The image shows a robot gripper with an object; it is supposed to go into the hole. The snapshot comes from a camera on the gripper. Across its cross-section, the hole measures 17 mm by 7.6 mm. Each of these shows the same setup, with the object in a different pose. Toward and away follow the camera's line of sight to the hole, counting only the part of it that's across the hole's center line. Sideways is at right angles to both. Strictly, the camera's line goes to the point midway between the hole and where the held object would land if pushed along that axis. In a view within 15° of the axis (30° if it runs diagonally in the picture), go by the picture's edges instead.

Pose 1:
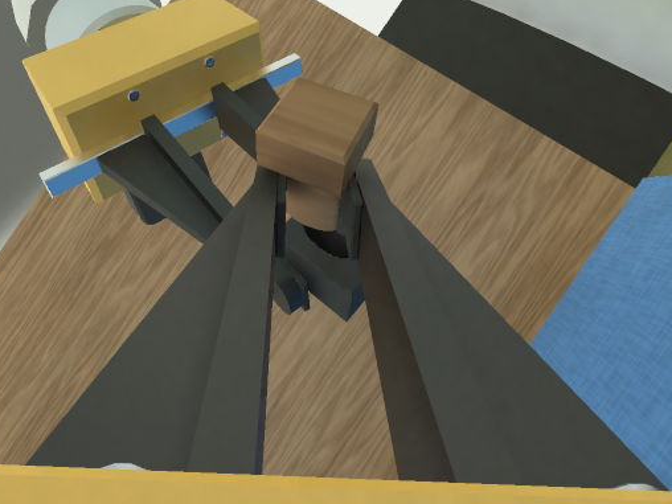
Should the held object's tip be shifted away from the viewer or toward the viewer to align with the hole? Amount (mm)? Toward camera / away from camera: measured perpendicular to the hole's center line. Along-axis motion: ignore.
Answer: Away, 2 mm
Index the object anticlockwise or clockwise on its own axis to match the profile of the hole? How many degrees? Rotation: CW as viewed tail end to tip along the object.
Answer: Clockwise, 15.0°
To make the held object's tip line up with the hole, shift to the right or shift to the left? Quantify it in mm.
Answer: Right, 5 mm
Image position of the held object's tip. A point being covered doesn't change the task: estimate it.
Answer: (310, 219)
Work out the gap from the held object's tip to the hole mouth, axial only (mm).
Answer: 10 mm

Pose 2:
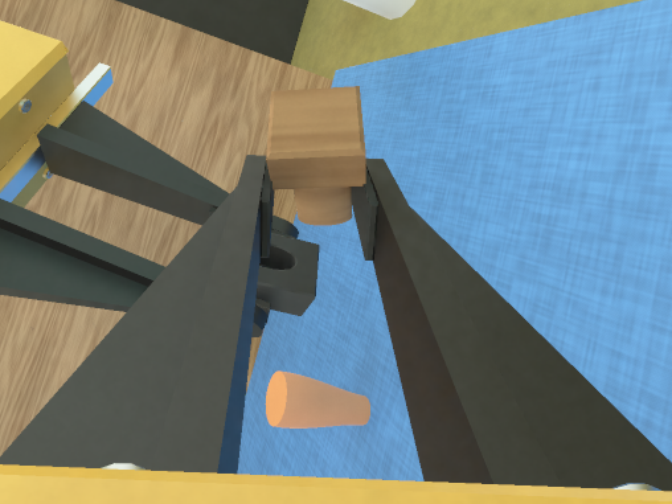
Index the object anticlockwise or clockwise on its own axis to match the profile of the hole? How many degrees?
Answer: Clockwise, 4.6°
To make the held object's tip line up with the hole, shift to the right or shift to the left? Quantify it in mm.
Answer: Left, 8 mm
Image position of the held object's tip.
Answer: (325, 218)
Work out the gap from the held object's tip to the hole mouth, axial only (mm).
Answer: 26 mm

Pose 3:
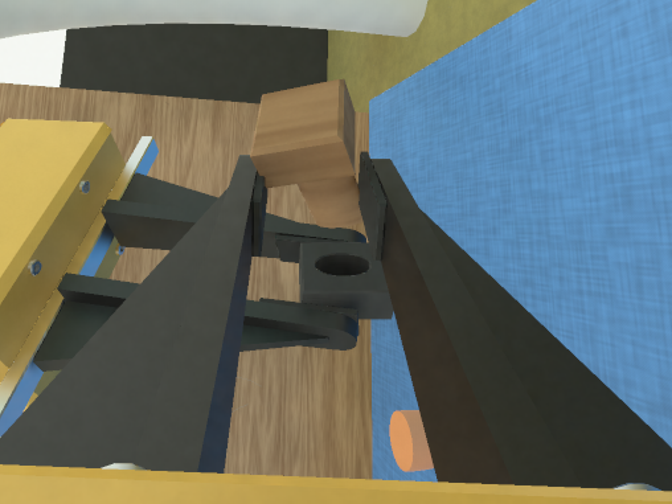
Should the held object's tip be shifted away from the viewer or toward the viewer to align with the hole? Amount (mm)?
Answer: Away, 4 mm
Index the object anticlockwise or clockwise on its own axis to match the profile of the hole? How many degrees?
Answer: Anticlockwise, 6.5°
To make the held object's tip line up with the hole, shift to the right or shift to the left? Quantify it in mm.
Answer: Right, 2 mm
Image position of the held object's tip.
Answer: (342, 220)
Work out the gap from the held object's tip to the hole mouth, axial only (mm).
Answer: 26 mm
